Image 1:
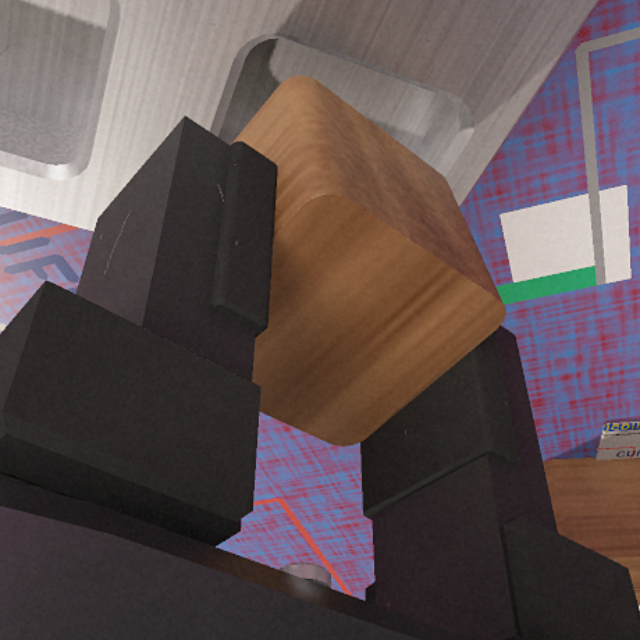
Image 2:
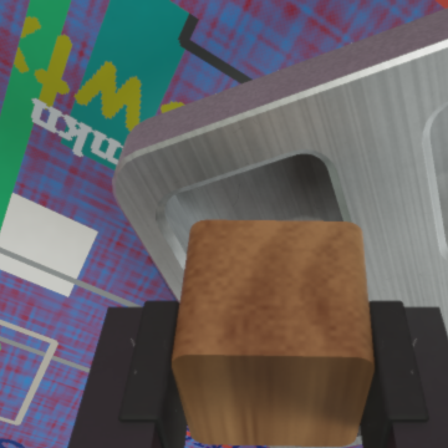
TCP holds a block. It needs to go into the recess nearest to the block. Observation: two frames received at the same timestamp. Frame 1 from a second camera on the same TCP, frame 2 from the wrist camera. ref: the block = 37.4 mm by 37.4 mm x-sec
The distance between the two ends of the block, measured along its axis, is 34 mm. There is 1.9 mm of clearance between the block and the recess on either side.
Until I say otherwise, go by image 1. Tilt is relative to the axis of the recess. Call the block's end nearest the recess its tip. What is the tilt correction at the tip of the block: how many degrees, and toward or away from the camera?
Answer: 7° toward the camera
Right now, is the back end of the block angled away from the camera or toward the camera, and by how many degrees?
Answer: Toward the camera, 7 degrees
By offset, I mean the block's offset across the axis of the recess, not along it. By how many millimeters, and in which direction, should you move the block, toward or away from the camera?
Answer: 1.1 mm away from the camera
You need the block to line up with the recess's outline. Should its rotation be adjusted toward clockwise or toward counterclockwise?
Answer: It should be adjusted toward counterclockwise.
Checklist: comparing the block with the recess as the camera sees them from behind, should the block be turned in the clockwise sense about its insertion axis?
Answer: No
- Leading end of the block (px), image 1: [311, 207]
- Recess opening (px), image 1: [325, 165]
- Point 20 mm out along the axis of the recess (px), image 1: [326, 237]
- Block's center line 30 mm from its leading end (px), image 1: [334, 318]
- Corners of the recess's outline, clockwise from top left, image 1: [255, 34], [475, 113], [379, 266], [192, 213]
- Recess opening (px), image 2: [265, 249]
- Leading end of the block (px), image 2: [276, 280]
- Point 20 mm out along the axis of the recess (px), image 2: [264, 301]
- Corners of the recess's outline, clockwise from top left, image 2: [154, 205], [321, 150], [362, 288], [222, 324]
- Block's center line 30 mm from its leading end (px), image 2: [273, 388]
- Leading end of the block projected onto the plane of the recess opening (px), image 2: [275, 246]
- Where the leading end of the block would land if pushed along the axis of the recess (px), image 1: [312, 161]
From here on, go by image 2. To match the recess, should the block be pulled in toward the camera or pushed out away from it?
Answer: Pushed out
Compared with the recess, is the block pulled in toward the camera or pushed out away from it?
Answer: Pulled in
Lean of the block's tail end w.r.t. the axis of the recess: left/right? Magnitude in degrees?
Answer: Left, 1 deg
